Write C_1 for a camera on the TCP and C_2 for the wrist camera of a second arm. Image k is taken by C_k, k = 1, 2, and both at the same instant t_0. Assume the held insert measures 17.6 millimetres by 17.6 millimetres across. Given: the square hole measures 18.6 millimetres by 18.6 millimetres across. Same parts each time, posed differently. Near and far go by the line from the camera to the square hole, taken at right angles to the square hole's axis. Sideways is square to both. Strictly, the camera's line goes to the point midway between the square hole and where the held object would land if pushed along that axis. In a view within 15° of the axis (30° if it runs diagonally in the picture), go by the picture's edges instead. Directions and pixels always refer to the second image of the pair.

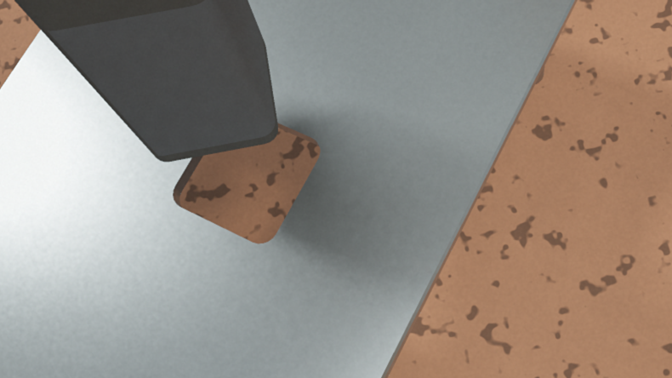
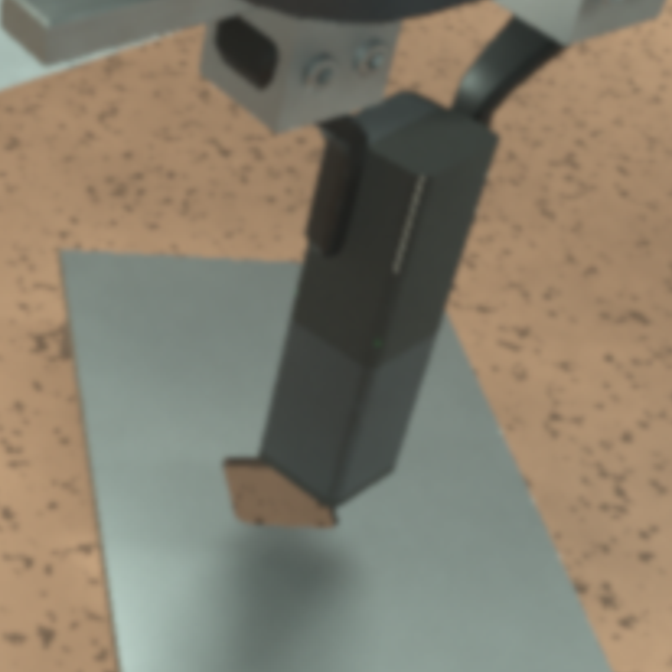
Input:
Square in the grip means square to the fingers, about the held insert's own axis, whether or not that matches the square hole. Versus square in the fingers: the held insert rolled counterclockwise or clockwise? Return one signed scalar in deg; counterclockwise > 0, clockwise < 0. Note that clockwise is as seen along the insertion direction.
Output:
11

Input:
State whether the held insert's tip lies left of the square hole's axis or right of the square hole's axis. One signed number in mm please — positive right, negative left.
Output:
6.0

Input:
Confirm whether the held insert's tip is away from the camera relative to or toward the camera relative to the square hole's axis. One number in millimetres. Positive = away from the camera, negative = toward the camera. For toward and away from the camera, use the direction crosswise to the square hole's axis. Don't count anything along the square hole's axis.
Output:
-3.3

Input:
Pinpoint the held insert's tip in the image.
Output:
(326, 461)

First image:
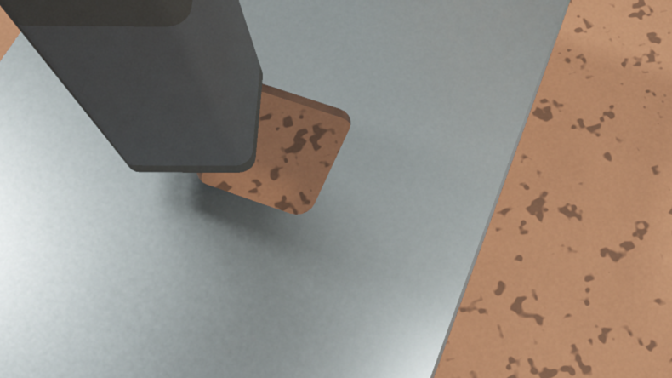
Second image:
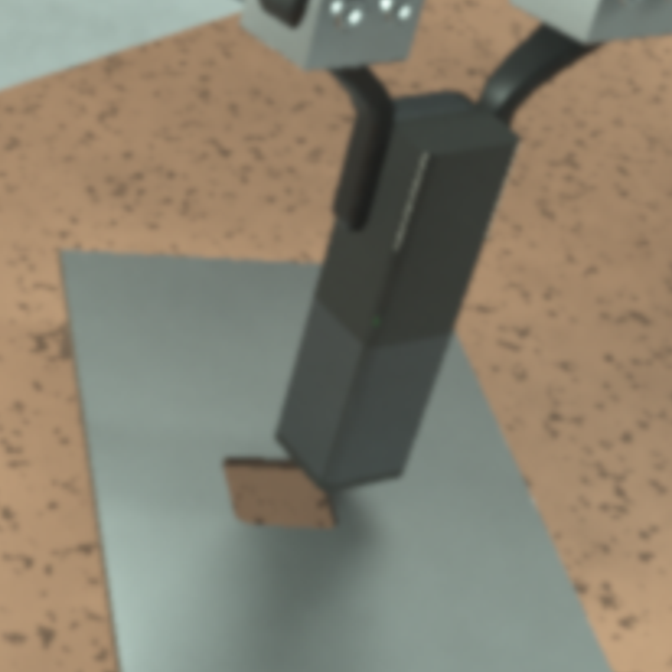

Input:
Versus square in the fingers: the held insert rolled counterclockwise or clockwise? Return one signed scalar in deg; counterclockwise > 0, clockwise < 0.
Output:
0

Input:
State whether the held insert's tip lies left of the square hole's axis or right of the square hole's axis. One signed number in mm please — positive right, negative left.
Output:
7.7

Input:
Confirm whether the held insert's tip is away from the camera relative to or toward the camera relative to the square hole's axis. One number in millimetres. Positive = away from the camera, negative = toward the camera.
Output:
6.1

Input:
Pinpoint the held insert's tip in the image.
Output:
(338, 454)

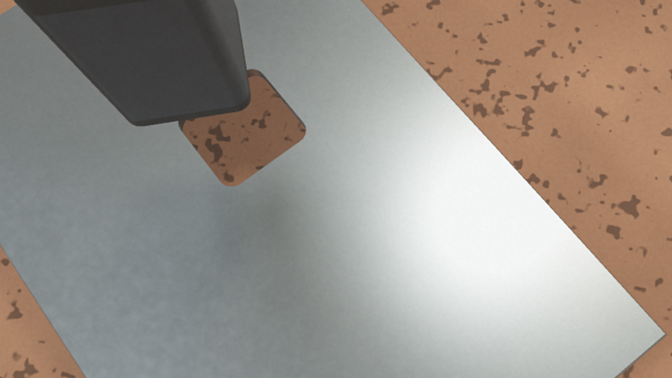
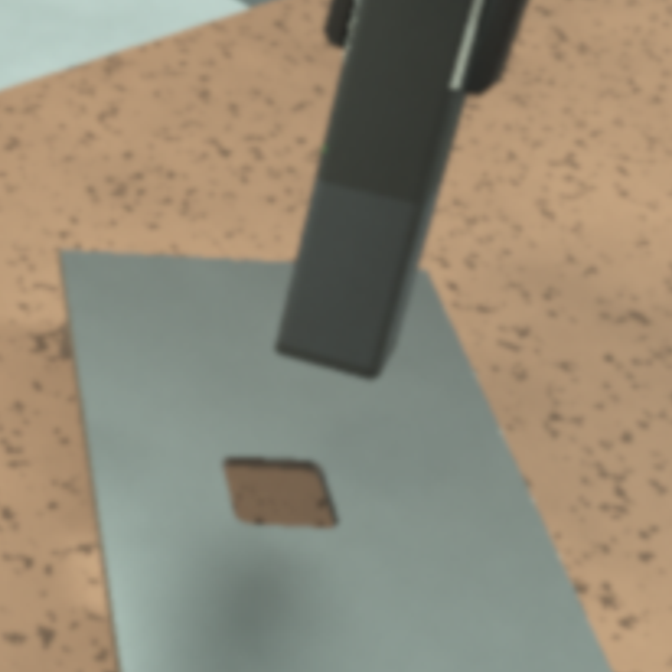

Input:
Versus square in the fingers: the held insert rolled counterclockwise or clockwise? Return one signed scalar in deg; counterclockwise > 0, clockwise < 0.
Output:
11

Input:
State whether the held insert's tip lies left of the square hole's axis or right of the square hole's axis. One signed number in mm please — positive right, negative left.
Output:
1.8

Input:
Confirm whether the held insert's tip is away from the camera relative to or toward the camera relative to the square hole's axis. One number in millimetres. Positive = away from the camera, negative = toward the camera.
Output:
4.5

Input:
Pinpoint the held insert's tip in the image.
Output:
(335, 346)

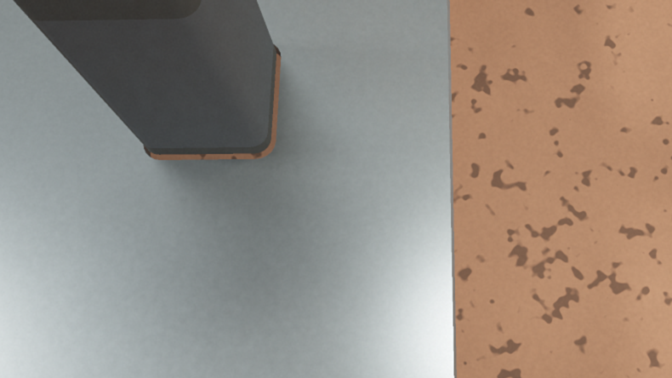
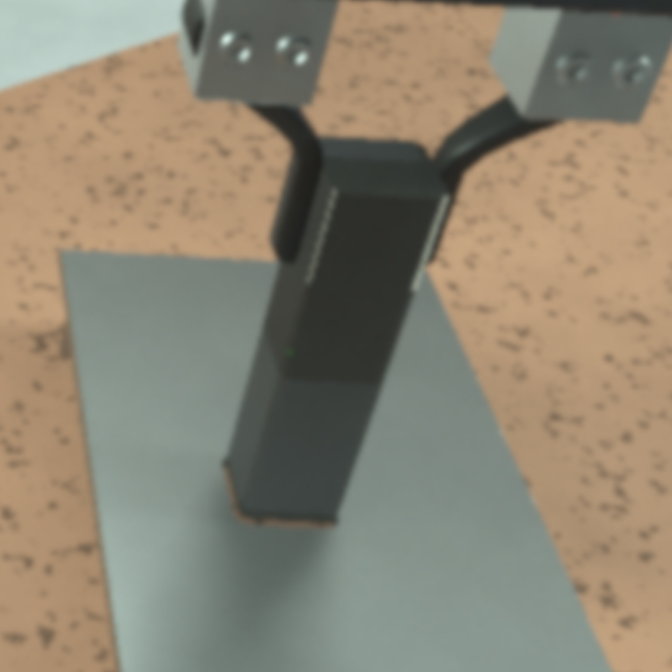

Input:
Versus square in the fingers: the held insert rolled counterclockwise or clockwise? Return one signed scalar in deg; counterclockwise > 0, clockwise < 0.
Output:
0

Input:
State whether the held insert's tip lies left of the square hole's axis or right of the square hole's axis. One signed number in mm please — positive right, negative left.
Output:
0.0

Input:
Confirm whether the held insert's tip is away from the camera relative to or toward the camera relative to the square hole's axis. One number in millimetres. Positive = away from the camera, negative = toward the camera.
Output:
0.0

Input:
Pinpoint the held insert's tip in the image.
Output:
(280, 488)
